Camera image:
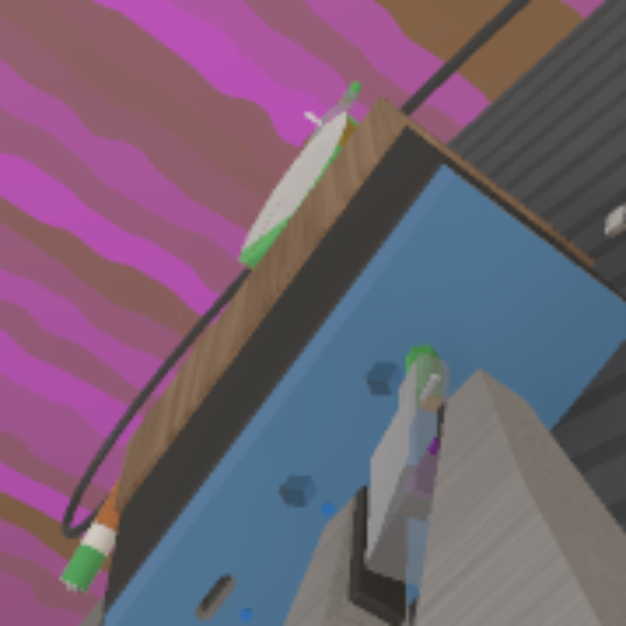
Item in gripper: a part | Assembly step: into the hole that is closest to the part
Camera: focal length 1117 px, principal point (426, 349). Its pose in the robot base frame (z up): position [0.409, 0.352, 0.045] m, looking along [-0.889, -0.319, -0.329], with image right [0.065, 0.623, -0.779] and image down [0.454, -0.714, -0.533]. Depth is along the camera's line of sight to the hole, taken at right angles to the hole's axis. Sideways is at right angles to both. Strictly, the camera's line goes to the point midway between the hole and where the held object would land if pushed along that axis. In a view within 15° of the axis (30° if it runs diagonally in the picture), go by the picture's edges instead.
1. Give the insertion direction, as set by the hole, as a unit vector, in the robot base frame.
[-0.99, -0.17, 0.00]
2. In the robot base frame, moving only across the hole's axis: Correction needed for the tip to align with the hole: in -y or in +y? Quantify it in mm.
-y, 5.7 mm
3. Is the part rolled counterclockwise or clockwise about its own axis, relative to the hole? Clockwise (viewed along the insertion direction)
Counterclockwise
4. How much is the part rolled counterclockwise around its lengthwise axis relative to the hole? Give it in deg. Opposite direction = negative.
13
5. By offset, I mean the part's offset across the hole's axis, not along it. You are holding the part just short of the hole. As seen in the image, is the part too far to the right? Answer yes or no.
Yes
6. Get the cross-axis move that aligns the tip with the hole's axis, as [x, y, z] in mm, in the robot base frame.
[1.0, -5.7, 2.4]
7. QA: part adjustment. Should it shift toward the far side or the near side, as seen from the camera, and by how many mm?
Far side, 0.9 mm
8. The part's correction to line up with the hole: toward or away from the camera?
Away
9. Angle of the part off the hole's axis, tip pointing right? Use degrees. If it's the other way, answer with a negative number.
13
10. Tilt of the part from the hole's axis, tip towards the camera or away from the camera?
Towards
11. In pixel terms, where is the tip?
(423, 357)
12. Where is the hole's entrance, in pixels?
(384, 378)
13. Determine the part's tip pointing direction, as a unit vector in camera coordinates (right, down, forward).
[-0.01, -0.52, 0.86]
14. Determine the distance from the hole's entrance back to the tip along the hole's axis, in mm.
0.8 mm
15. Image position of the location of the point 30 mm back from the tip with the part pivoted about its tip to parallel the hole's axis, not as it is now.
(466, 444)
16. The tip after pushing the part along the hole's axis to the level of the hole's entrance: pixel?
(422, 356)
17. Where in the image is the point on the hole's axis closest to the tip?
(385, 380)
